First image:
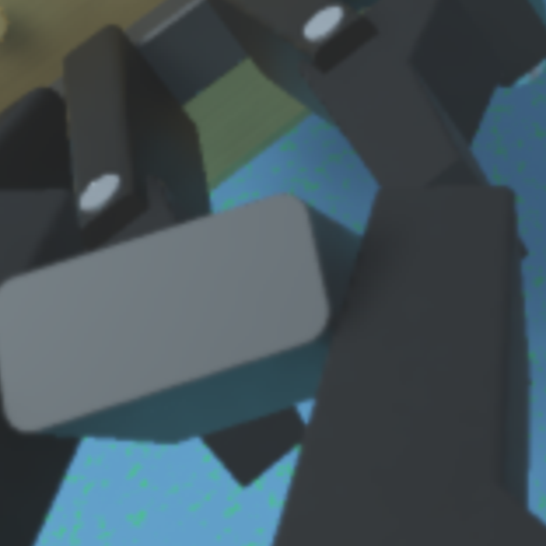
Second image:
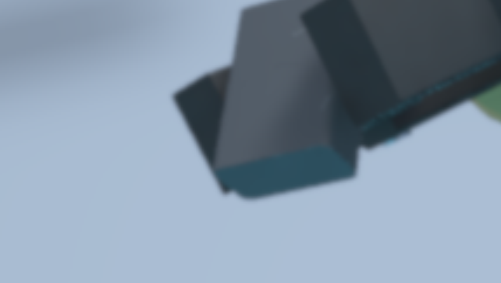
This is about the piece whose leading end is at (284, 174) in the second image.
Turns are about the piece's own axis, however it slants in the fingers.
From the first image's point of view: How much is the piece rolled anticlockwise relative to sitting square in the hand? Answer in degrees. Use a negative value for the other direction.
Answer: 17
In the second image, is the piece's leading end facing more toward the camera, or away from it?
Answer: Toward
